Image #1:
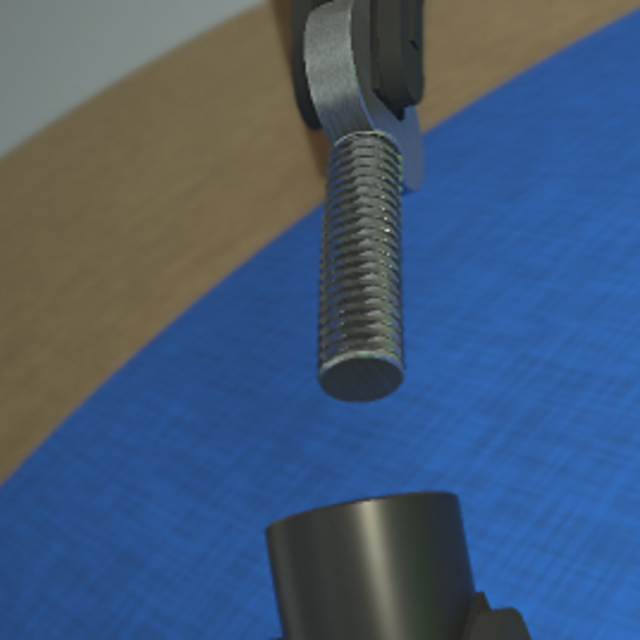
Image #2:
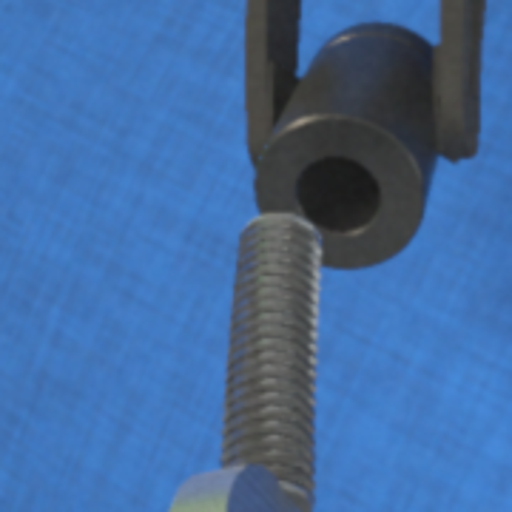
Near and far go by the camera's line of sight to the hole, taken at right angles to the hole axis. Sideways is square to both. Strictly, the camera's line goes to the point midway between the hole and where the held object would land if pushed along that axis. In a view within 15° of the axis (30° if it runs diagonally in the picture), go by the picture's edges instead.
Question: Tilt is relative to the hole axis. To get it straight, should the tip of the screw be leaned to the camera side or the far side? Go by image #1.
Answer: Lean it 18° to the far side.
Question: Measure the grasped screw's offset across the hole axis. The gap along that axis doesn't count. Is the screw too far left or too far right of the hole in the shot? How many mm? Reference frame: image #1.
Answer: Right, 2 mm
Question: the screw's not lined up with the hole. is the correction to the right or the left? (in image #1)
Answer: to the left
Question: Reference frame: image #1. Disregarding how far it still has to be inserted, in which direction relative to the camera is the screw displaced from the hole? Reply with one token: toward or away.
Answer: toward
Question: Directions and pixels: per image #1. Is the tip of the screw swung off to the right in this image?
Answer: No.
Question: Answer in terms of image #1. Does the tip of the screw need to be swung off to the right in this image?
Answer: Yes.
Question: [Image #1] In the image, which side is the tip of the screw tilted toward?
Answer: Left
